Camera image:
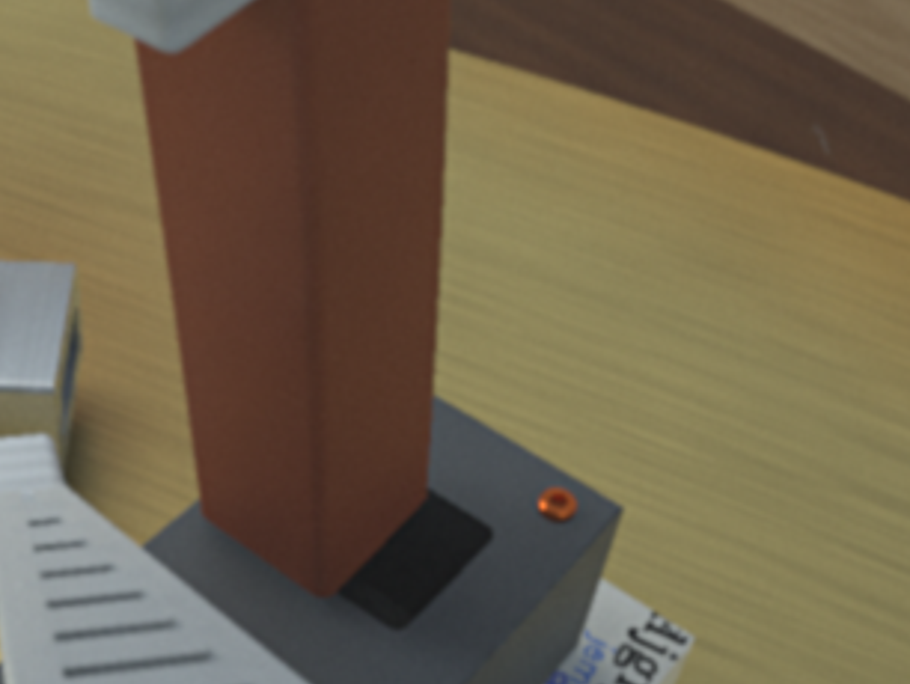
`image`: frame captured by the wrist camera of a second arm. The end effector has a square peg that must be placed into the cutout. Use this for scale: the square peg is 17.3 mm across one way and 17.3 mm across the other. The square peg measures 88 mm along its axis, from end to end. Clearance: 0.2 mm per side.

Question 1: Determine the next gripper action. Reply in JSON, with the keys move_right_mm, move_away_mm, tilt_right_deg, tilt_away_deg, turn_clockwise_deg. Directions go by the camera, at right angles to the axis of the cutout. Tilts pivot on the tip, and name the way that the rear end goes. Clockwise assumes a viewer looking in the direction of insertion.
{"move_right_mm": 7.4, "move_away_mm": -1.4, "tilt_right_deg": 4, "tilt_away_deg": 6, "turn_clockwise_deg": -1}
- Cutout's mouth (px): (382, 537)
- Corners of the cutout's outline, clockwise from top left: (262, 542), (367, 449), (499, 532), (399, 635)
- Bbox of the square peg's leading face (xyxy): [195, 409, 432, 603]
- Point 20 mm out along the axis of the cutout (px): (403, 399)
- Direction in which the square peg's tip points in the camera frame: [0.14, 0.62, 0.77]
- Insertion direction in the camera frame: [0.04, 0.70, 0.71]
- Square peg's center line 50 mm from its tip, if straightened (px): (349, 84)
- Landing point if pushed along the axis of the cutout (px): (312, 518)
